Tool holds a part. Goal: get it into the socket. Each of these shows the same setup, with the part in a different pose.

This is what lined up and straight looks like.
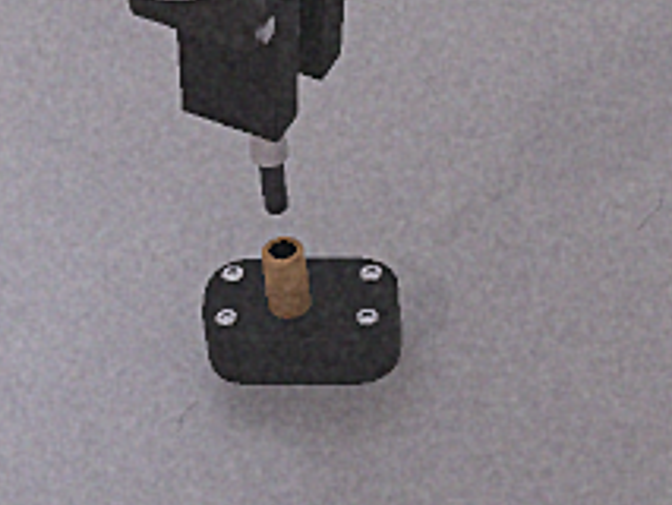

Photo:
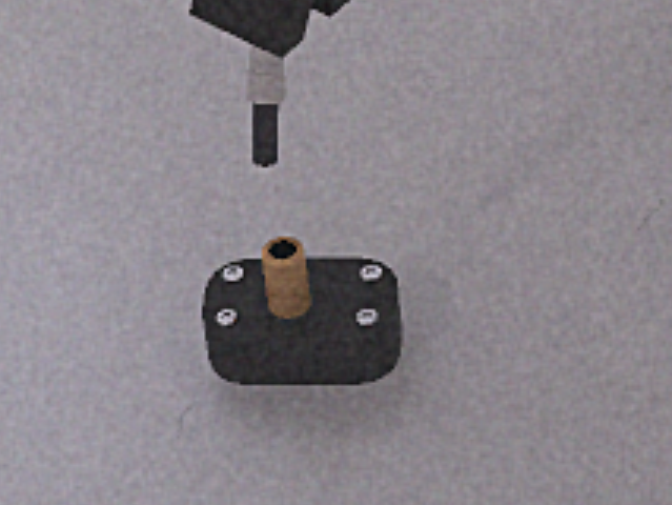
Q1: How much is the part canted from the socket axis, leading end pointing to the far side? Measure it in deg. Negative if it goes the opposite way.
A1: -14
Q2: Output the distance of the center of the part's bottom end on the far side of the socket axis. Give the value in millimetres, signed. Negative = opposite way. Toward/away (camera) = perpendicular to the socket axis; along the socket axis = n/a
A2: -1.9
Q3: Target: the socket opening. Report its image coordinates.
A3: [282, 250]
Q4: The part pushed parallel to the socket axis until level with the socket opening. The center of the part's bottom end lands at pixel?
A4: [277, 257]

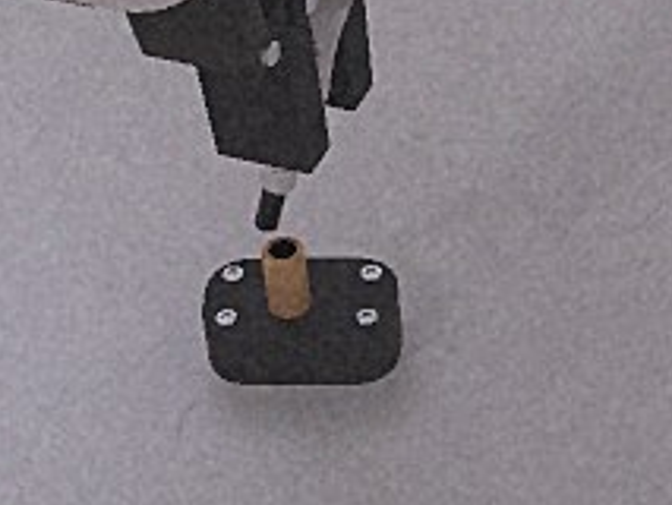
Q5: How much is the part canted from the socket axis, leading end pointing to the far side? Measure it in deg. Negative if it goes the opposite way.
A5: 9
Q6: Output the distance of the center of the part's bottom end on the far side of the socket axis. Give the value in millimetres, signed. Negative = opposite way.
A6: 5.6
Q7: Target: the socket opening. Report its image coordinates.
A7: [282, 250]
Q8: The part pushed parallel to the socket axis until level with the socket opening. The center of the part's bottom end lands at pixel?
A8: [267, 232]

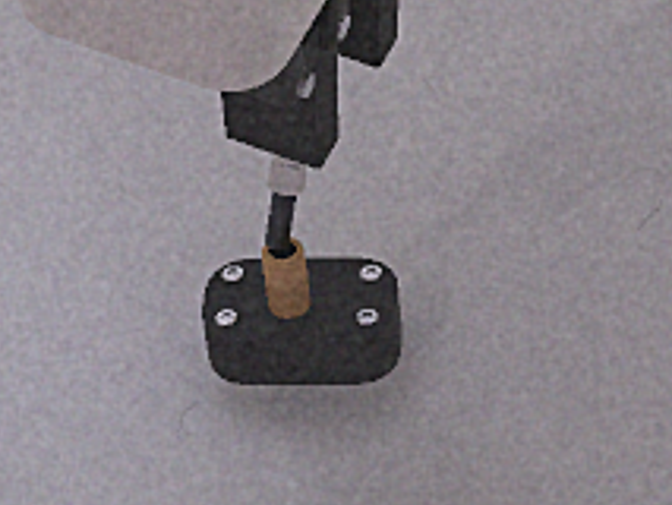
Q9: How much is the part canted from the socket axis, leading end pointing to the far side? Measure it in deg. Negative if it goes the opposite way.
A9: -9
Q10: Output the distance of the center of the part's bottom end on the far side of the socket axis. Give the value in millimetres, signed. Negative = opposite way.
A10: 1.0
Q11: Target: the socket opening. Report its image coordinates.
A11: [282, 250]
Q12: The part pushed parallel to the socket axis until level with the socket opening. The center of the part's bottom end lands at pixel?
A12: [277, 247]

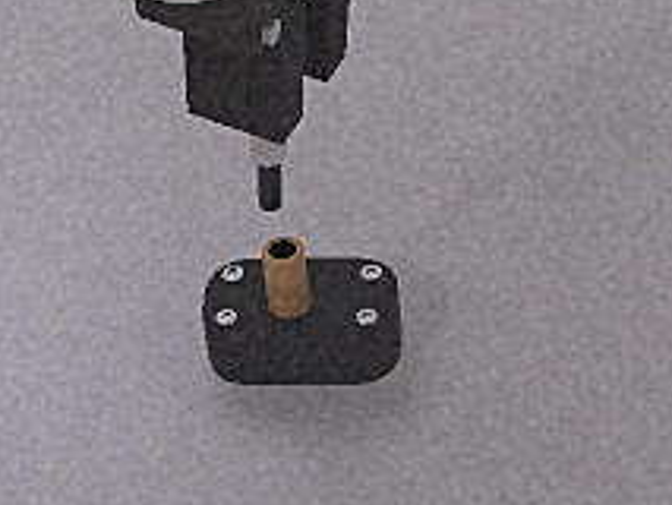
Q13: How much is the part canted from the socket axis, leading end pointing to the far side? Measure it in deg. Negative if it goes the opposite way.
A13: 3
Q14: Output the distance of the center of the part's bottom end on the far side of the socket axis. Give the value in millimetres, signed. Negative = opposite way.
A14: 3.0
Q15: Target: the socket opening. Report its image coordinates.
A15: [282, 250]
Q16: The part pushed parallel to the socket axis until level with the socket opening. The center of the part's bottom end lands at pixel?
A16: [275, 240]

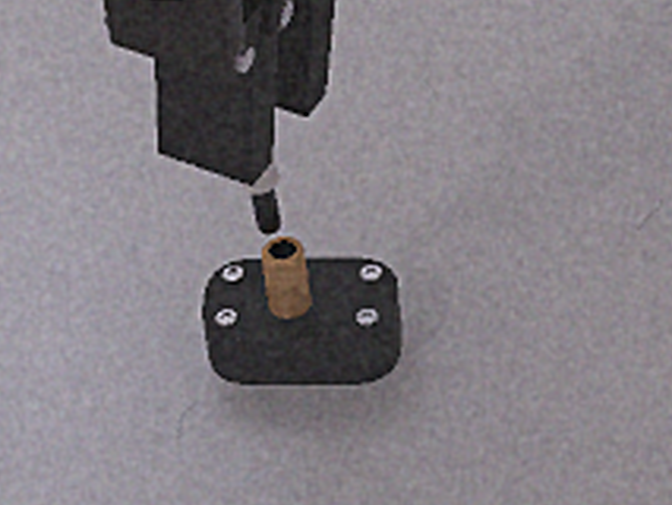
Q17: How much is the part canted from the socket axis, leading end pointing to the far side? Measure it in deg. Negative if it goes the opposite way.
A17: 6
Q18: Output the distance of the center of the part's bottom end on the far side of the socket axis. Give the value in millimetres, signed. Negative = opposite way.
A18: 2.7
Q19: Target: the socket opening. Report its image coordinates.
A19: [282, 250]
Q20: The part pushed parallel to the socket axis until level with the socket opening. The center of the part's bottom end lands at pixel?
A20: [271, 242]

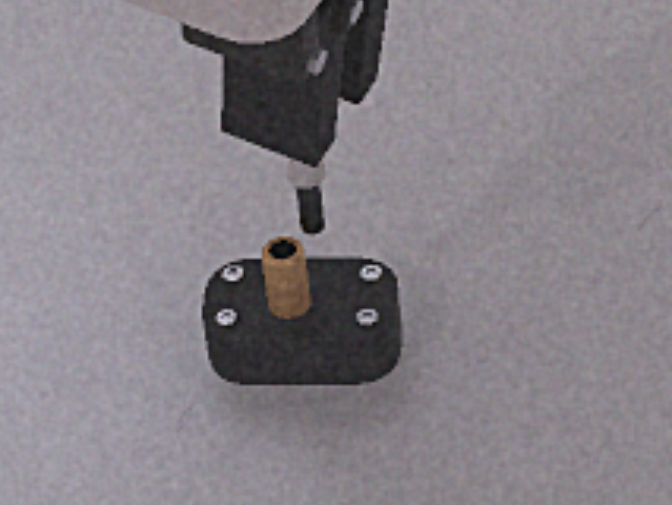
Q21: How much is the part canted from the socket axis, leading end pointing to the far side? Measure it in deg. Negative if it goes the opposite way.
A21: 0
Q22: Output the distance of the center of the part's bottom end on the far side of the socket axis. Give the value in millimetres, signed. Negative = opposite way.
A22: 2.8
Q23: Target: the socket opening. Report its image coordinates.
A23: [282, 250]
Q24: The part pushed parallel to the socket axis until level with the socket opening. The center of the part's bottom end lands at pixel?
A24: [314, 236]

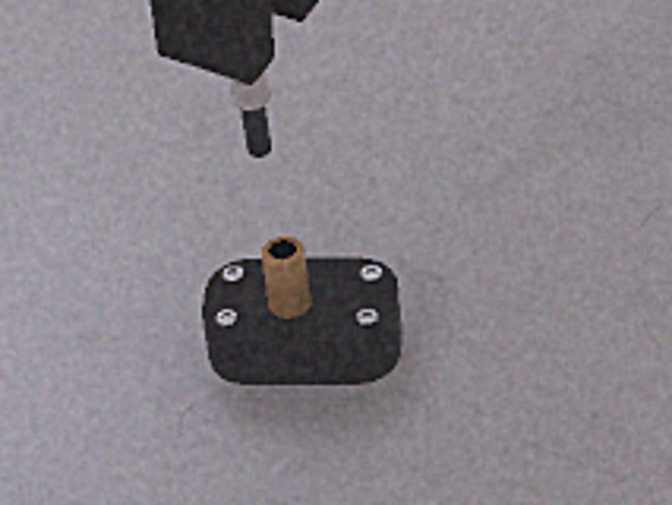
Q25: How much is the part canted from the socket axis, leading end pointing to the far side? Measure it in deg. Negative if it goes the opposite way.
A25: 2
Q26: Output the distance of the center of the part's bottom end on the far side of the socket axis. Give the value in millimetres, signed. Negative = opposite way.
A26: 0.8
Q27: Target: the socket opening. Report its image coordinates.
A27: [282, 250]
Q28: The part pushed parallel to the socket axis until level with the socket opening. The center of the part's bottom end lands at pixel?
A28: [273, 248]
